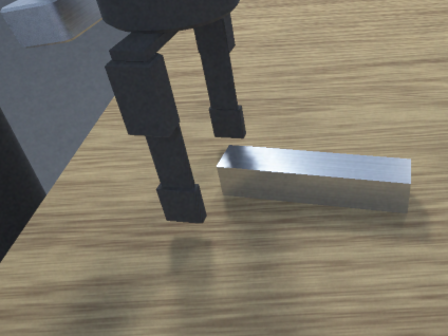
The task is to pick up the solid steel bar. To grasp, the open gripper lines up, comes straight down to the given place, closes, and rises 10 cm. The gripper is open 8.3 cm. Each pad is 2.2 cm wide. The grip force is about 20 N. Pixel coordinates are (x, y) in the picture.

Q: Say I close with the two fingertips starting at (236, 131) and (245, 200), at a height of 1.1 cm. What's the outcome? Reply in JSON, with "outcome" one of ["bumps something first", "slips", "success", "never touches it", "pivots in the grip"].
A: {"outcome": "pivots in the grip"}
